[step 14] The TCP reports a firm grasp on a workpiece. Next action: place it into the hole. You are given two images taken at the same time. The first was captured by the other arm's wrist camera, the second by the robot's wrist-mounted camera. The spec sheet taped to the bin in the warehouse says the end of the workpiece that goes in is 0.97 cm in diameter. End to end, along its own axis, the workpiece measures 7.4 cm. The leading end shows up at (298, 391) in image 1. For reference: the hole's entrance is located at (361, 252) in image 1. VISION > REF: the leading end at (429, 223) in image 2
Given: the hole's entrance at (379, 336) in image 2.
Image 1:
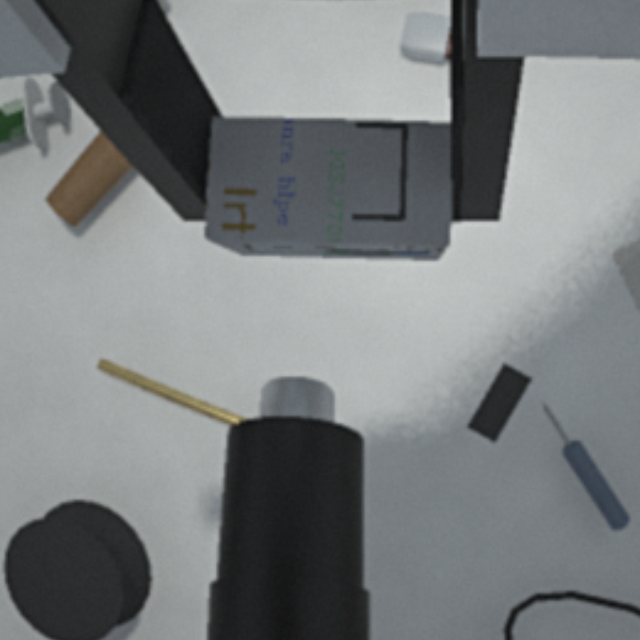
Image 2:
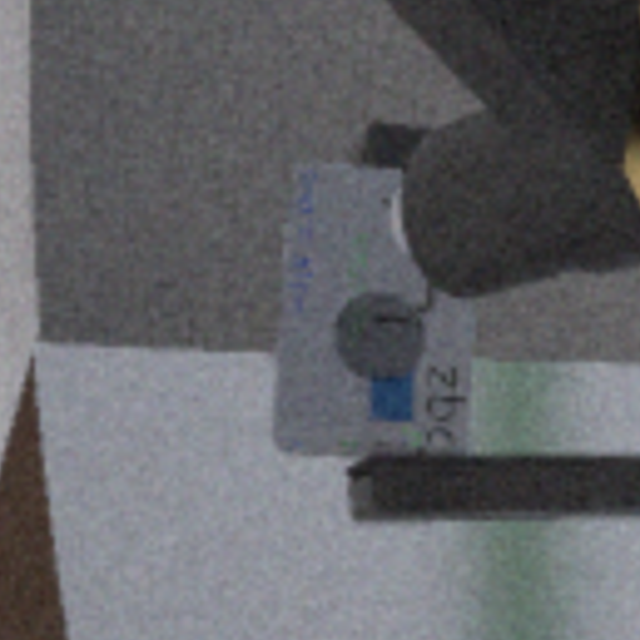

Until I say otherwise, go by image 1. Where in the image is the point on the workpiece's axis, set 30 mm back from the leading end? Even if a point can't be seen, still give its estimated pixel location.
(289, 620)
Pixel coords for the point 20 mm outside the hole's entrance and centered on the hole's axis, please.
(358, 398)
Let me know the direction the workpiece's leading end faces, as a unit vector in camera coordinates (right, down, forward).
[-0.04, -0.81, 0.59]
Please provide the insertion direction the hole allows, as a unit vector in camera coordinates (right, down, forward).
[0.02, -0.99, 0.12]
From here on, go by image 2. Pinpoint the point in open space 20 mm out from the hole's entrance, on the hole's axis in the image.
(383, 292)
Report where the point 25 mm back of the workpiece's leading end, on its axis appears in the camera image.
(580, 170)
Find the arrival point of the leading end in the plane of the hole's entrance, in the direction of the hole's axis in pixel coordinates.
(420, 271)
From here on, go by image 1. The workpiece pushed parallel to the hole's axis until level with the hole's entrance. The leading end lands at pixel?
(301, 248)
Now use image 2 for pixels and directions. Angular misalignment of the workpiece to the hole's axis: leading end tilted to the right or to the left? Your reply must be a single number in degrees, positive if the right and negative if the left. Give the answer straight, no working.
-30
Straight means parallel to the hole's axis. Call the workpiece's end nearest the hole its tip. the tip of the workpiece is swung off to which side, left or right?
left
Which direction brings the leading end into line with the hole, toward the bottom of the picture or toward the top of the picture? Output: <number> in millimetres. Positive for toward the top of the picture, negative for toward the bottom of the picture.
-8
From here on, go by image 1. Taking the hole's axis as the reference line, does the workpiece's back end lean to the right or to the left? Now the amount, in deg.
left, 1°
